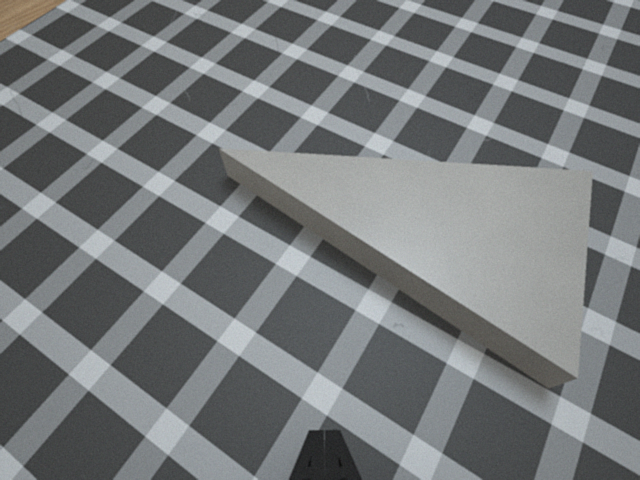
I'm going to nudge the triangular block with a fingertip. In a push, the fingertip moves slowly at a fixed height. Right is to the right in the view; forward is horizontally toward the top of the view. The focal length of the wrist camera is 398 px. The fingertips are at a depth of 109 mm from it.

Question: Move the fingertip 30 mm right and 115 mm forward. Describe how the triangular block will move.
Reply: It slides, and turns clockwise by about 45° (seen from above).

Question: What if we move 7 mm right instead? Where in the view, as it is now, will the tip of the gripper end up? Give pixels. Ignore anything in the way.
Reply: [349, 439]

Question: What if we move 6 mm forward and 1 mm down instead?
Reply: [324, 416]

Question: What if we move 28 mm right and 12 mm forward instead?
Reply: [421, 393]
